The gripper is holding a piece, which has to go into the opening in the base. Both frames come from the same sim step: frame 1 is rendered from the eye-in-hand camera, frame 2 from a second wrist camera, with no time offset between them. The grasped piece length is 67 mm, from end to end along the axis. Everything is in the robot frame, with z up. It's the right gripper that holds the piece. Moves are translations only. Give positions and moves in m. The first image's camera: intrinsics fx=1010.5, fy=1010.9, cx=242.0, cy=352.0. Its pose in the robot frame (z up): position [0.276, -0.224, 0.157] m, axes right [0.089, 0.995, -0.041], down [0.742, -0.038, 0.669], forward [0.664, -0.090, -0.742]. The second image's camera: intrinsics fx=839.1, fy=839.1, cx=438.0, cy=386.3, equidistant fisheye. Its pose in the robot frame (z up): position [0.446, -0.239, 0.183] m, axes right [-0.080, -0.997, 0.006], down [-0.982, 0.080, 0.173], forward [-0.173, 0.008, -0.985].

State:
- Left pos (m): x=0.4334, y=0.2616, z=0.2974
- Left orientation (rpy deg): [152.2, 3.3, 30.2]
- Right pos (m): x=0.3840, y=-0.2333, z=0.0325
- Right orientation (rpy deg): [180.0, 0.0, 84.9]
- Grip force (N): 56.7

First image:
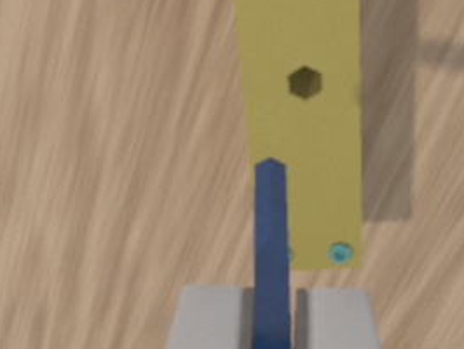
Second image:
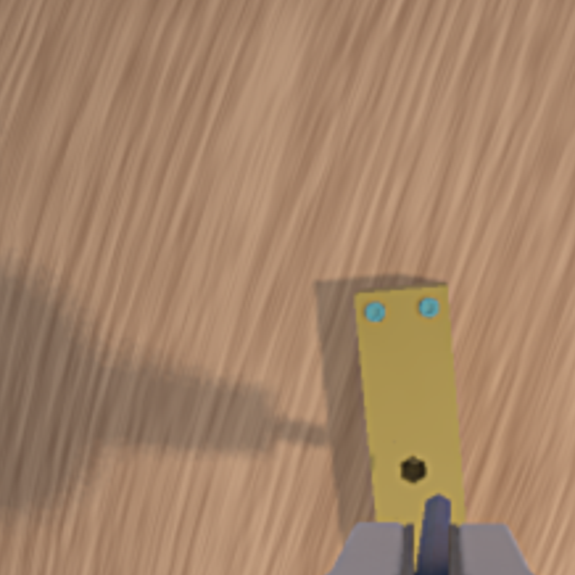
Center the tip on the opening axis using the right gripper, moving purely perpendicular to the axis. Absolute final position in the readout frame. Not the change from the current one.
x=0.3841, y=-0.2262, z=0.0325
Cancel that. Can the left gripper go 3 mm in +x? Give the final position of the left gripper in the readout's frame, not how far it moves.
x=0.4364, y=0.2616, z=0.2974
